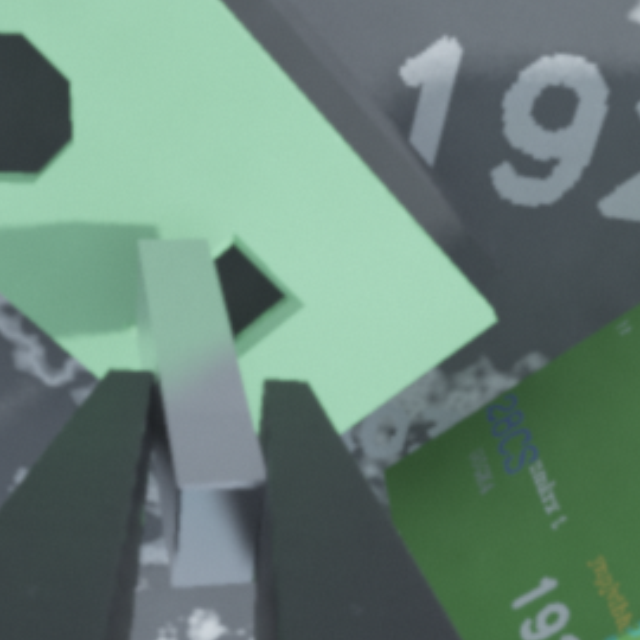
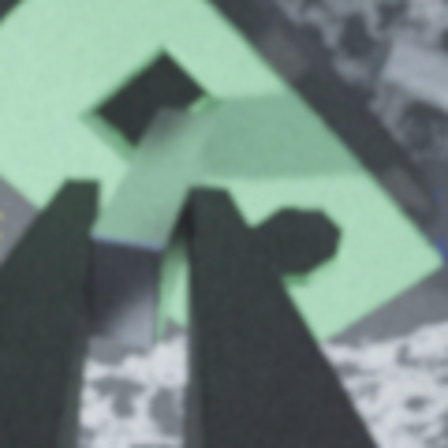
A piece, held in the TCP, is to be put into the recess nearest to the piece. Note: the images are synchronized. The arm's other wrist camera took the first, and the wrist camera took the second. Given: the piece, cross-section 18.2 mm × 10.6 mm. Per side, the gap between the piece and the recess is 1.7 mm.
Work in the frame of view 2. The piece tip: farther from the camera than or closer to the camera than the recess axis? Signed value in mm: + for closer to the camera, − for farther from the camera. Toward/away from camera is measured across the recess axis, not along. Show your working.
View 2: leading end at (183, 152), recess at (150, 108)
View 1: leading end at (170, 287), recess at (214, 316)
Let g be the gap along the axis, d the offset away from view 2's camera, and s the offset to the right in view 2
s ≈ 7.1 mm
In view 2 it looks 8.2 mm out along the axis: 0.47 g + 0.88 d - 0.04 s = 8.2
In view 1 it looks -4.3 mm out along the axis: 0.47 g - 0.88 d = -4.3
Solving: g = 4.5 mm, d = 7.3 mm
So: -7.3

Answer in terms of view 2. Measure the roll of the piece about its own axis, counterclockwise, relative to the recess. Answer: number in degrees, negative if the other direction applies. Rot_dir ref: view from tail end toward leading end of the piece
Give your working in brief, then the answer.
Across its leading end, its midline runs from (160, 149) to (207, 156)
Matched to the recess, that would run from (167, 135) to (199, 170)
So it's rolled about 43° counterclockwise
So: +43

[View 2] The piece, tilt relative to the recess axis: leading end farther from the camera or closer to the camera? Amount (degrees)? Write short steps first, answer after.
Leading end at (183, 152)
50 mm back along its center line: (129, 281)
If it were straight, that would be at (180, 320)
The difference has a component of 32.4 px closer to the camera
At about 5.05 px/mm, that's 32.4 / 5.05 = 6.4 mm
Its tail end leans asin(6.4 / 50) = 7° that way, so its leading end points farther from the camera
So: farther, 7°
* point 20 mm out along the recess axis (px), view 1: (211, 379)
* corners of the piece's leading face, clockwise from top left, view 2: (163, 109), (212, 116), (203, 195), (157, 187)
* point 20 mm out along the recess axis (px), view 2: (145, 160)
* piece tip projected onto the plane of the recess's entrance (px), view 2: (184, 141)
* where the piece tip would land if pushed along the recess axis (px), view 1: (171, 274)

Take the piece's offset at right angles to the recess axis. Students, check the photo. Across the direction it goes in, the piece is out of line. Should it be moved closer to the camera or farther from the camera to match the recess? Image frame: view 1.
Farther

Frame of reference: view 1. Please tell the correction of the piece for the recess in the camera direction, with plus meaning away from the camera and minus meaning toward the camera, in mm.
+7.0 mm
